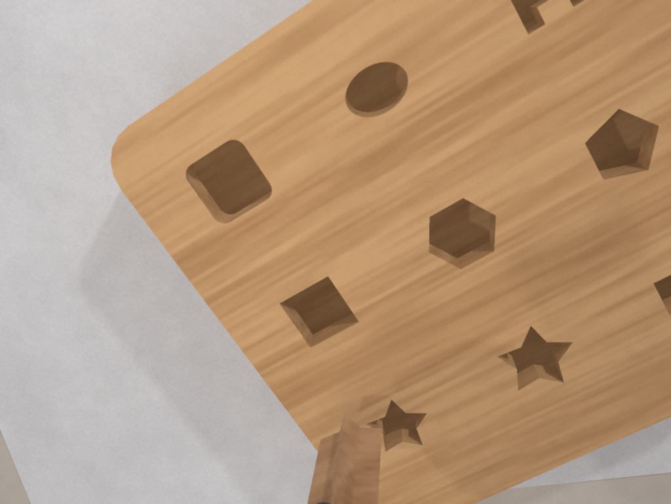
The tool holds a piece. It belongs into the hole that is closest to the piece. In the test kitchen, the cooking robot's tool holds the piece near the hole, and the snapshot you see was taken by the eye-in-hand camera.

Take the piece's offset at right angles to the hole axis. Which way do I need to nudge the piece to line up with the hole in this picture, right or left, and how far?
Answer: Right, 11.5 mm
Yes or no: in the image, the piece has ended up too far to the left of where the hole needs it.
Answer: Yes
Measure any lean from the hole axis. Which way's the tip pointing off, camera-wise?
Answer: Away from the camera.
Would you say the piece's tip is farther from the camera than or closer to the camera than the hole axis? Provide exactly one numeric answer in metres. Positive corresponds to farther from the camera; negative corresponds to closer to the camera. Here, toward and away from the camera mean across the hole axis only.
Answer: -0.0018
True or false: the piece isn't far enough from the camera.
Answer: True
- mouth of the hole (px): (398, 427)
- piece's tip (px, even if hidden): (353, 441)
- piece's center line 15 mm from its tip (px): (349, 478)
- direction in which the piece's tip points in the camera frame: [0.09, -0.29, 0.95]
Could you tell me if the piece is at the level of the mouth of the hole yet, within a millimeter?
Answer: no
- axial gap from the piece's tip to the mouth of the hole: 0.0087 m
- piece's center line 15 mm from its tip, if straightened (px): (351, 482)
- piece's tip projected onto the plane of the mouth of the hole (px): (354, 421)
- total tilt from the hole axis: 5°
